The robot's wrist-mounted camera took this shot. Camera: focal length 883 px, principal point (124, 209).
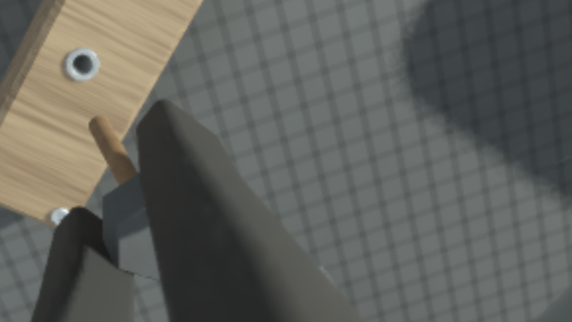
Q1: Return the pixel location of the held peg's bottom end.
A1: (98, 124)
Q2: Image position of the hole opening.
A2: (82, 65)
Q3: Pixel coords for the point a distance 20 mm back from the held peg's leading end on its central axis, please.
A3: (124, 173)
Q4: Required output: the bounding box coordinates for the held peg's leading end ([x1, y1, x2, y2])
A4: [87, 114, 108, 133]
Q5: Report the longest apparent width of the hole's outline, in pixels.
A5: 21
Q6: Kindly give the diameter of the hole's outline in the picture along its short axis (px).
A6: 20
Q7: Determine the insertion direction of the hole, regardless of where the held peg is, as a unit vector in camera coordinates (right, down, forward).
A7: [-0.13, -0.44, 0.89]
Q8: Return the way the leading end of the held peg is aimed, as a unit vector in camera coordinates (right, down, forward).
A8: [-0.29, -0.56, 0.77]
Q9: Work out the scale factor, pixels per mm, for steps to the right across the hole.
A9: 3.8
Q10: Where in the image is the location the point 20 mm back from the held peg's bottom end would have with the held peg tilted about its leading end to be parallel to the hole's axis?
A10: (108, 160)
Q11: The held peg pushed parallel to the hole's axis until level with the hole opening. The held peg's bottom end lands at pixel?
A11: (81, 64)
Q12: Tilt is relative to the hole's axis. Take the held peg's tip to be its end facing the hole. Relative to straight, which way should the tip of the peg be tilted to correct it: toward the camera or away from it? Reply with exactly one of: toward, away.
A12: away
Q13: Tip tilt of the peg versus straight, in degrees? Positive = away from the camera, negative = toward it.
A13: -11°
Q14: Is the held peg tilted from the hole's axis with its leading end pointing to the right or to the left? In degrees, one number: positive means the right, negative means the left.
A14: -7
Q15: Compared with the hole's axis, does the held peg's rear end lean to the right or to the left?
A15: right
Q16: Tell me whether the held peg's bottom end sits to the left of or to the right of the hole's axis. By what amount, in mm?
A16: 0.2 mm left
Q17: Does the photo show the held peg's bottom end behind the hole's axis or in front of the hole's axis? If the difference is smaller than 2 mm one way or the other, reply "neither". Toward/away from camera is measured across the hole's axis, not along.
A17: neither
